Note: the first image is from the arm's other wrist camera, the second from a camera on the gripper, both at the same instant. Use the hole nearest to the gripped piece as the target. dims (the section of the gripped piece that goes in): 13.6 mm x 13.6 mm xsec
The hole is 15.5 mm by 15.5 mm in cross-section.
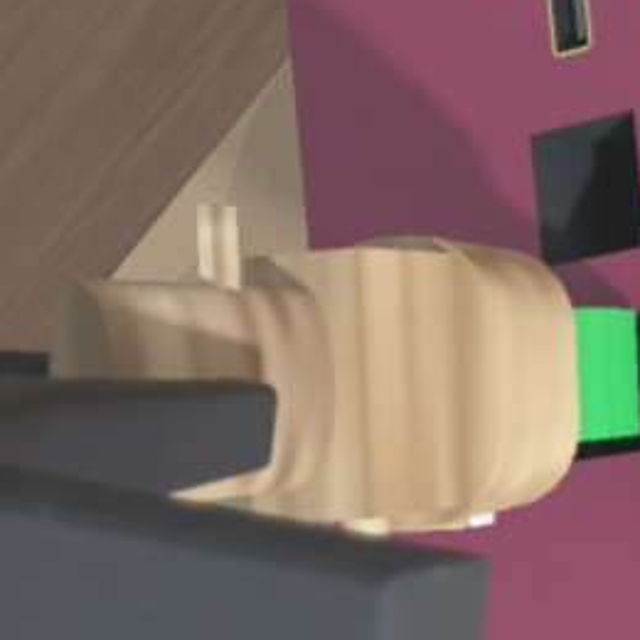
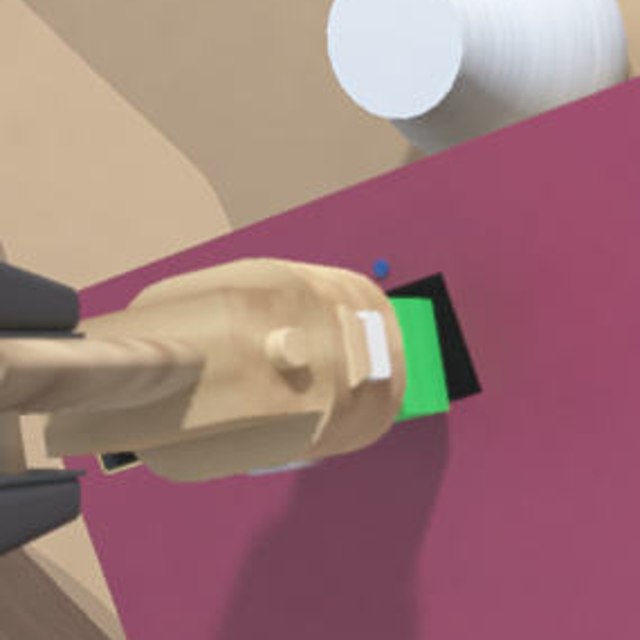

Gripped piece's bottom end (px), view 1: x=586, y=374
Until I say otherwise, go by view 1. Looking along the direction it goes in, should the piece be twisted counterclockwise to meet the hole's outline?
Yes.
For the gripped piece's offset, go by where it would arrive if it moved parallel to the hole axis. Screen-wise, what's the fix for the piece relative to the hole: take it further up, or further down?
Take it further down on the screen.
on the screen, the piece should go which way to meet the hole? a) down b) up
a
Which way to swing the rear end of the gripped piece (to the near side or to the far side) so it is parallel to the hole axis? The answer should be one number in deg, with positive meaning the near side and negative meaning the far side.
-8.2
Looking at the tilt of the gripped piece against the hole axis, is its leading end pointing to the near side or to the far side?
Far side
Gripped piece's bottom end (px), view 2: x=395, y=365
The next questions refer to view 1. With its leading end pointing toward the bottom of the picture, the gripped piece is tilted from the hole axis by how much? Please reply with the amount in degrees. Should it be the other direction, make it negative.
-0.8
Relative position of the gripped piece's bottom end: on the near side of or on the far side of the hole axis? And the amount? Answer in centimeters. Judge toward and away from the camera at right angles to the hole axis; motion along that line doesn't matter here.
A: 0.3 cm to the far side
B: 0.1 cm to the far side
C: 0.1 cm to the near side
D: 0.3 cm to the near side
B
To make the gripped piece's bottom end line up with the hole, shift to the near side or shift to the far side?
Near side
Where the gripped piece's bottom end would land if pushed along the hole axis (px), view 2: x=404, y=362
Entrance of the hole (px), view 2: x=410, y=349
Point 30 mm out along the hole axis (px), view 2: x=229, y=394
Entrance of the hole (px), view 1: x=608, y=386
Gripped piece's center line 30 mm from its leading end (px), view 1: x=383, y=383
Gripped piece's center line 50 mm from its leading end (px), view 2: x=30, y=377
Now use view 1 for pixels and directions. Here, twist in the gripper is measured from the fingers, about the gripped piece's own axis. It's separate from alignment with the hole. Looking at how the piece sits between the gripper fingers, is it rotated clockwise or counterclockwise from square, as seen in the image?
Counterclockwise
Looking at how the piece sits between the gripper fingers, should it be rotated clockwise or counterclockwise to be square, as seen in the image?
Clockwise
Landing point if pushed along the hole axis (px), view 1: x=598, y=374
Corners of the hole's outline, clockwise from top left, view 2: x=339, y=307, x=441, y=271, x=483, y=392, x=380, y=425
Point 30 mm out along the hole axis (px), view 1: x=375, y=393
